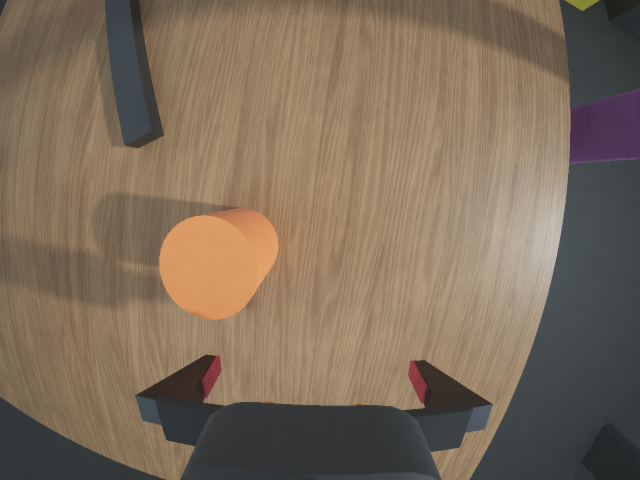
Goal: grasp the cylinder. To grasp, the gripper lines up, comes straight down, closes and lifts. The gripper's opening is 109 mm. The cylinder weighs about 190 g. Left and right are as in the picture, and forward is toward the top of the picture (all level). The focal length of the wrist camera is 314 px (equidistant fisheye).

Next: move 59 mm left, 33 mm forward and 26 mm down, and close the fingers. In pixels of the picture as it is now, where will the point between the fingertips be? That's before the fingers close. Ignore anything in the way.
[220, 298]

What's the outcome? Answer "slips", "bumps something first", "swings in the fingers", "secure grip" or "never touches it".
slips
